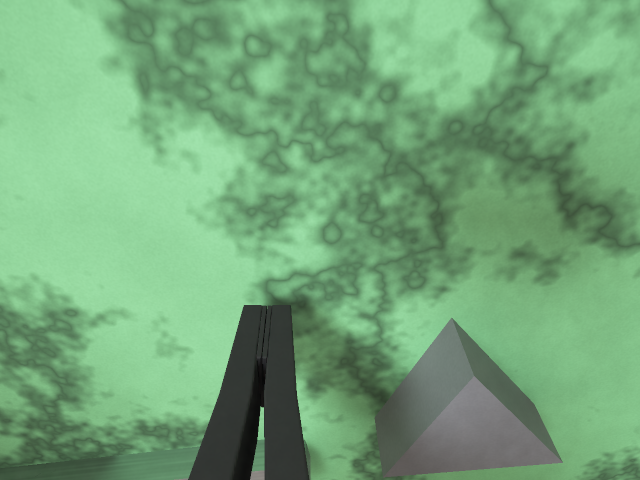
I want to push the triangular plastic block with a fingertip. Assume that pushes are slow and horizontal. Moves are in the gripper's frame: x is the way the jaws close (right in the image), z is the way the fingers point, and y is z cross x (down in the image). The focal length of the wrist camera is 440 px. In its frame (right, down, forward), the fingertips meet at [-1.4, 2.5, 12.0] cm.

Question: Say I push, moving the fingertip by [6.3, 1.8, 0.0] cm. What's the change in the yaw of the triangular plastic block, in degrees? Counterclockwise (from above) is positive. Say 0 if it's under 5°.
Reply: -36

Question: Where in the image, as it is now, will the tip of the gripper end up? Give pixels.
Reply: [483, 371]

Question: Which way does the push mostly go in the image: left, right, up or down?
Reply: right

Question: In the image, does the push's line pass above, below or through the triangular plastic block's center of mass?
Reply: Above it
